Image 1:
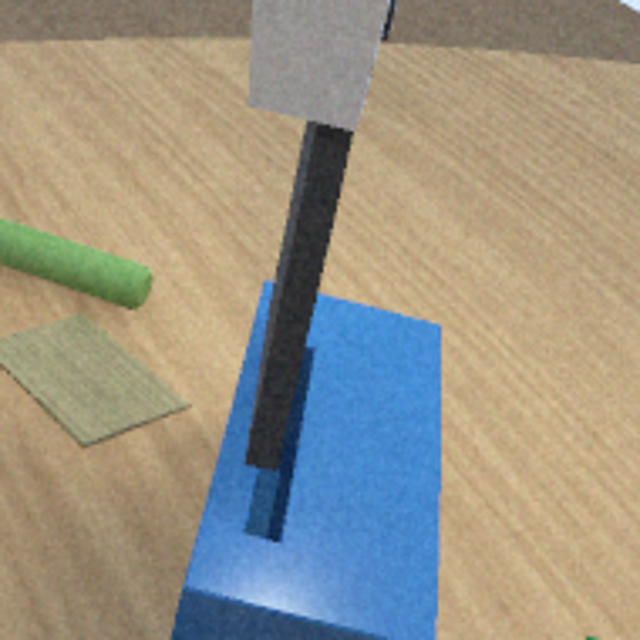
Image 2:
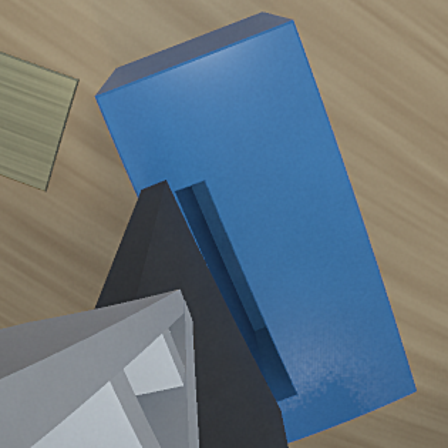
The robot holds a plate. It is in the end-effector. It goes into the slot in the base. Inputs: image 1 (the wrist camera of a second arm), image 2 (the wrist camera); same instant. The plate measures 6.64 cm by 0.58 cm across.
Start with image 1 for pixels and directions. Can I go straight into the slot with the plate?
Not yet. Swing the plate's tail end 4 degrees closer to the camera, pivoting on its leading end. Roll it 2 degrees clockwise, as seen from its tail end. Shift the plate 5.2 mm right and 5.6 mm closer to the camera. Then guide it straight in.
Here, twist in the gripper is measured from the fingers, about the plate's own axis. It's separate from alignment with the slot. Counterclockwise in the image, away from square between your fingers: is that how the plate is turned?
Yes
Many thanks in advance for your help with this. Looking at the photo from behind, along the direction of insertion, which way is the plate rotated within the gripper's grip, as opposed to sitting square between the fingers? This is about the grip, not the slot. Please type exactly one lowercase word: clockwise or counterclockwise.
counterclockwise
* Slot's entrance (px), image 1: (283, 429)
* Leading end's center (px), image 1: (272, 378)
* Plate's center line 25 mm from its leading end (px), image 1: (295, 271)
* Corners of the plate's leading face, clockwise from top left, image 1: (269, 305), (293, 310), (275, 472), (244, 465)
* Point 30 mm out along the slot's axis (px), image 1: (316, 309)
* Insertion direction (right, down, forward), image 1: [-0.11, 0.73, 0.68]
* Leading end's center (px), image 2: (215, 311)
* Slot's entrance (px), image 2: (241, 306)
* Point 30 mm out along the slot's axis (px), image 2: (257, 380)
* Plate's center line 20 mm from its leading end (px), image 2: (217, 358)
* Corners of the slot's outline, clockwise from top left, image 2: (174, 192), (204, 181), (297, 395), (272, 404)
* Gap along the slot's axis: 7.9 mm
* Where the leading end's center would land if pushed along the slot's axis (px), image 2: (213, 294)
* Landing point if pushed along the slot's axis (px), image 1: (264, 408)
